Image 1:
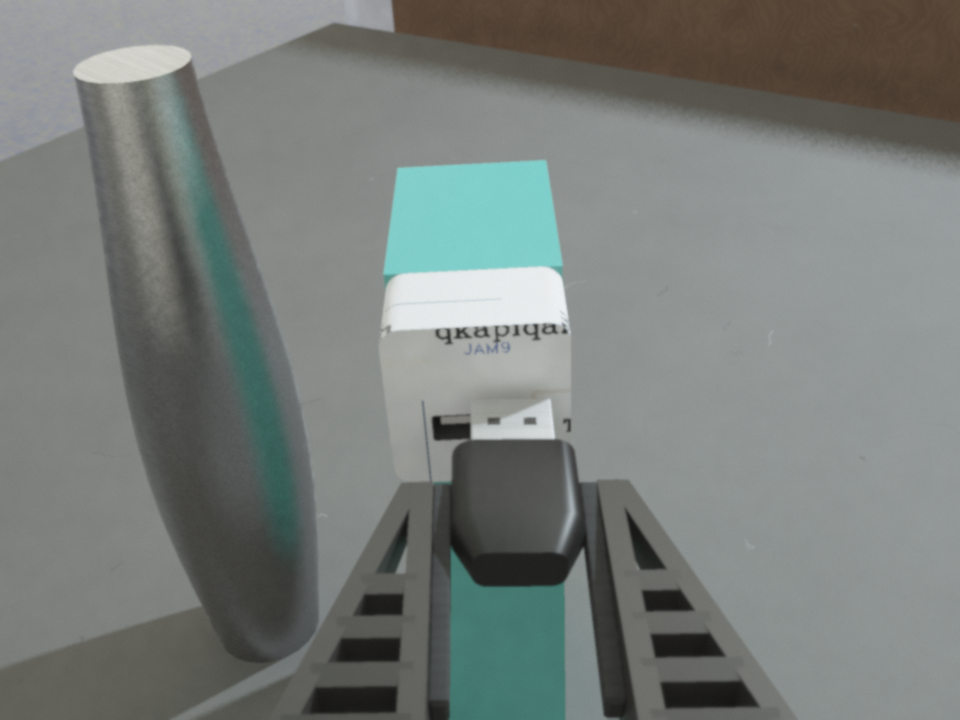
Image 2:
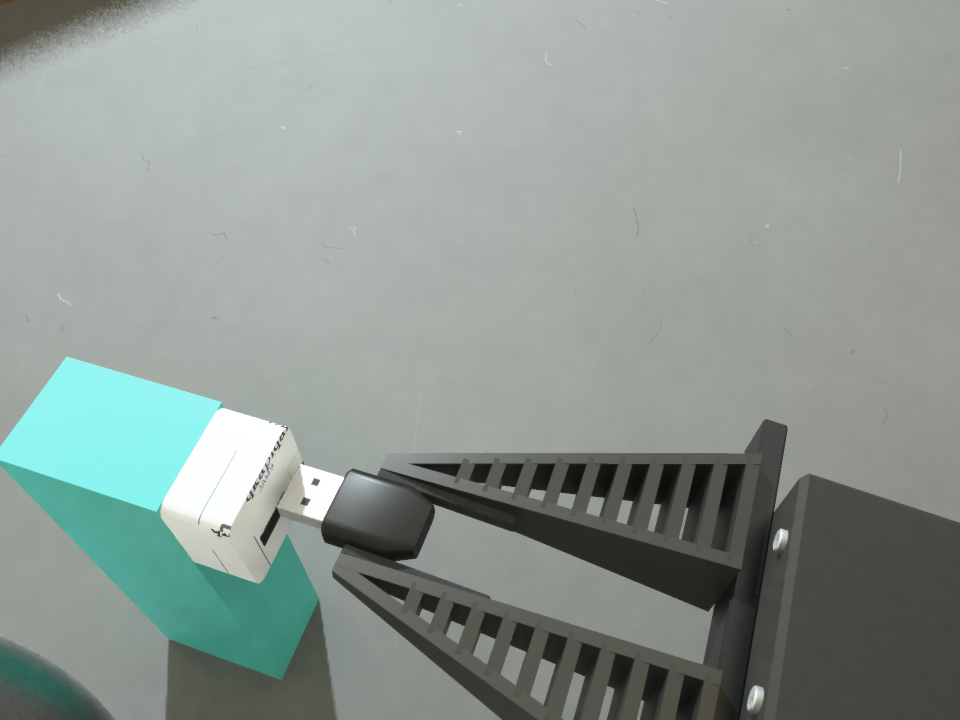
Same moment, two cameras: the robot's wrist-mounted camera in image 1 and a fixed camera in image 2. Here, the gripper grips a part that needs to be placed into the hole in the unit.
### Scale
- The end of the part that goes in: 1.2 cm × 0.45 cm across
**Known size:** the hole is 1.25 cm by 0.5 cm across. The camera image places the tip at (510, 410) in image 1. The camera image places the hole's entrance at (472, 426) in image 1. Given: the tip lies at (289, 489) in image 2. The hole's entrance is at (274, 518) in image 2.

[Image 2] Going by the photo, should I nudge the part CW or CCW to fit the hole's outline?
Nudge it 3° CCW.
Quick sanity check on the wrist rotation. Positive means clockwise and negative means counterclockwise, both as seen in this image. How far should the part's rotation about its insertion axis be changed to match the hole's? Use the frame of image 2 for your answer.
-3°
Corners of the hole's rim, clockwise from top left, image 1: (430, 415), (511, 412), (512, 437), (433, 441)
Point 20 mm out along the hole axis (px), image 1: (472, 514)
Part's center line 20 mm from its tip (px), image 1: (515, 498)
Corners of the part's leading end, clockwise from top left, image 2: (299, 463), (303, 473), (279, 516), (275, 506)
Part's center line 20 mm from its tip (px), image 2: (370, 514)
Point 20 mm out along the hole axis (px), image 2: (353, 544)
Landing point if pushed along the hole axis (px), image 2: (282, 487)
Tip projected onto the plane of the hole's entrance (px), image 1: (509, 402)
